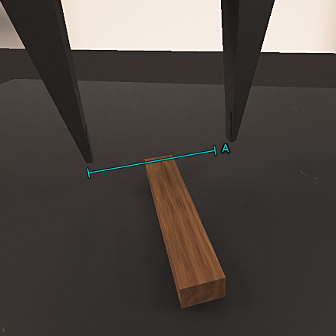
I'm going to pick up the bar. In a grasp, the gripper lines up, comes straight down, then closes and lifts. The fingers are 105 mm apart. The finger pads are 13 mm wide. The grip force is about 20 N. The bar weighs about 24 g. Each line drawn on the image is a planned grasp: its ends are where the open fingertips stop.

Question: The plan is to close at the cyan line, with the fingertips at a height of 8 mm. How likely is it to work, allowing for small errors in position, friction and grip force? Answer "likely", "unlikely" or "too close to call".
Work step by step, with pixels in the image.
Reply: Open fingertips: (88, 172) and (215, 150)
Way in: clear.
The fingers overlap it by 5 mm from their tips.
Width at the pads: 21 mm
Once gripped, the pads press on it head-on.
Weight: about 24 g
Center of mass: (175, 211), 67 mm horizontally from the middle of where it's gripped
The pads can hold that.
Answer: likely
